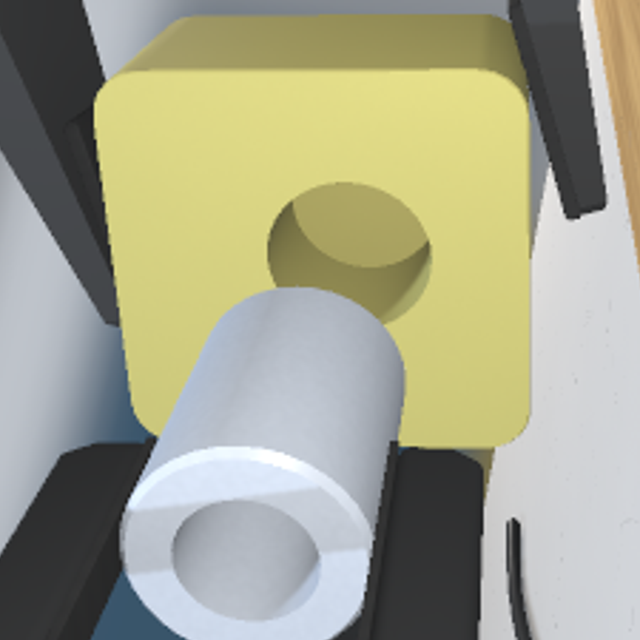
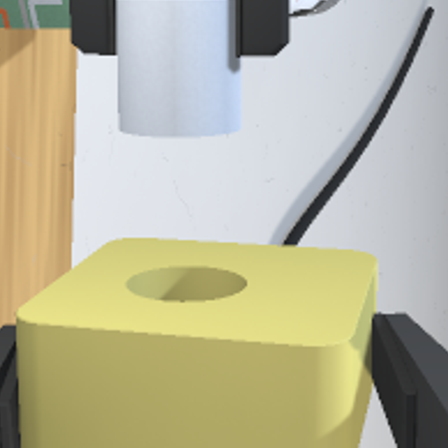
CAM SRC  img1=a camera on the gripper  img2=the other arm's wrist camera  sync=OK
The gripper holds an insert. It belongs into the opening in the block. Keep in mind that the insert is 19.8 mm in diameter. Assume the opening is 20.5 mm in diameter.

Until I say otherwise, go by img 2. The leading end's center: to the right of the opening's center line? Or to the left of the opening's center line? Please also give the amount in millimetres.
Left, 1 mm
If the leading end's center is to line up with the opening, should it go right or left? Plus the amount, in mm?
Right, 1 mm
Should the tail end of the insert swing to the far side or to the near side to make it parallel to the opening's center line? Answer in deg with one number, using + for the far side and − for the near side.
0.0
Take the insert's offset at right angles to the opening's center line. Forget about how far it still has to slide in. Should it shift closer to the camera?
No
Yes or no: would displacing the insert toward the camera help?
No
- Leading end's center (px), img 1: [303, 377]
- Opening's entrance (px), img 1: [349, 257]
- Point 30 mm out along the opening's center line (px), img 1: [299, 426]
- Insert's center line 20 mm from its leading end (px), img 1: [251, 544]
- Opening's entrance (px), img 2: [186, 283]
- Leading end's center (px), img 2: [179, 128]
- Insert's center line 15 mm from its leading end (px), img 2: [179, 35]
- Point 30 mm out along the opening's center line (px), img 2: [184, 106]
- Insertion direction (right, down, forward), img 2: [0.01, 0.99, 0.15]
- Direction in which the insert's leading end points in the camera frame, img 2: [0.01, 0.99, 0.15]
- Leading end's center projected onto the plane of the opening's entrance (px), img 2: [181, 288]
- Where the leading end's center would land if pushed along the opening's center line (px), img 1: [347, 235]
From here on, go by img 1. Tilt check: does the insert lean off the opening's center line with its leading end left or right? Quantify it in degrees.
0.0°
